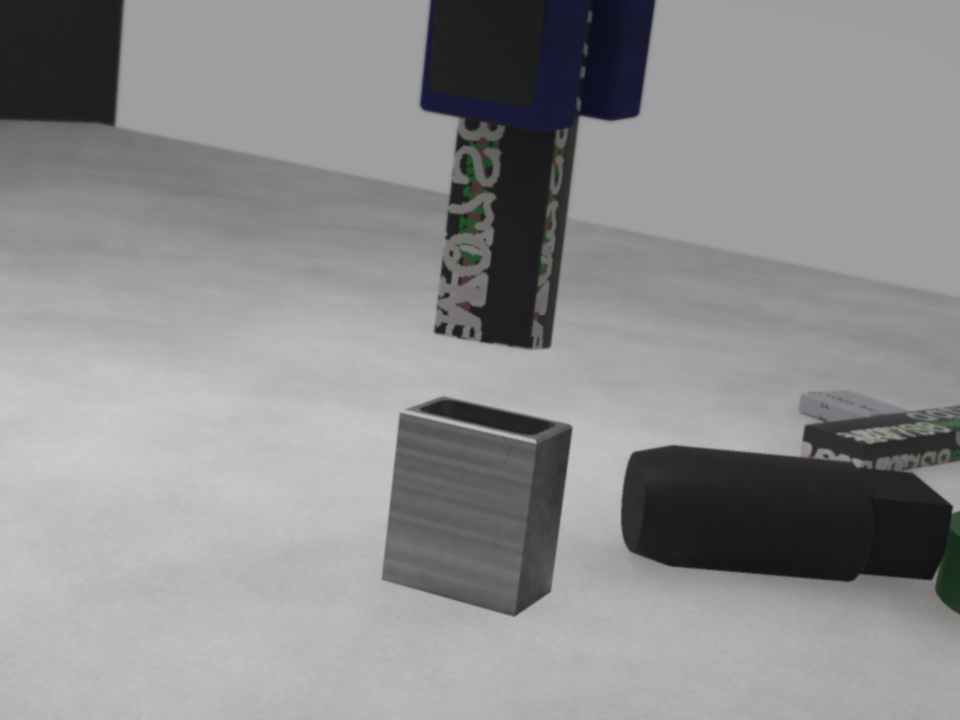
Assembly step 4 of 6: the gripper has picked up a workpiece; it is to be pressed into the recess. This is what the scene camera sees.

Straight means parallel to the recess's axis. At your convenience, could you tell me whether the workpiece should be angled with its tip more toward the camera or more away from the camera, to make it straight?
Away
